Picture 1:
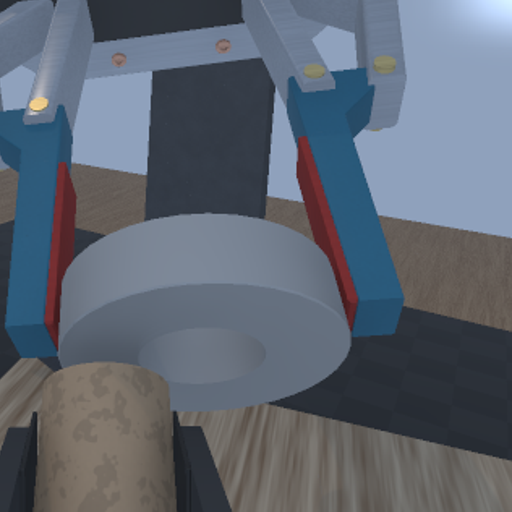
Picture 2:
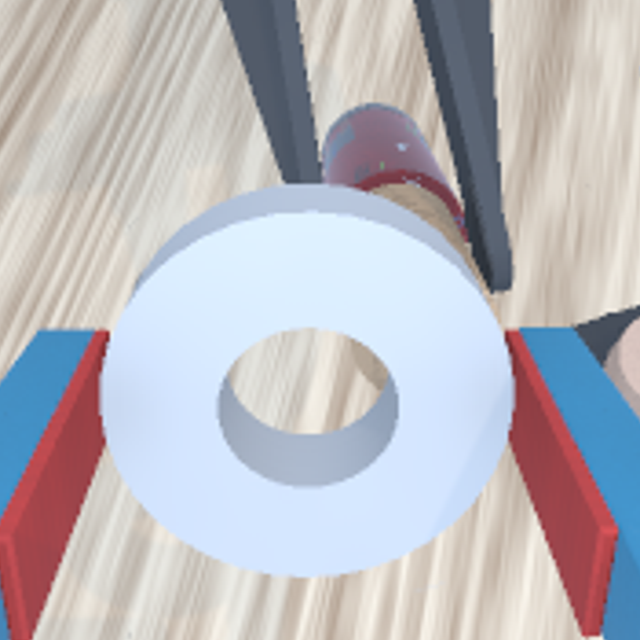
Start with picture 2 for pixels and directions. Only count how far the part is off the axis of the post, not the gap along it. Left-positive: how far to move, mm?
-16.4 mm
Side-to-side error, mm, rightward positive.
-16.4 mm
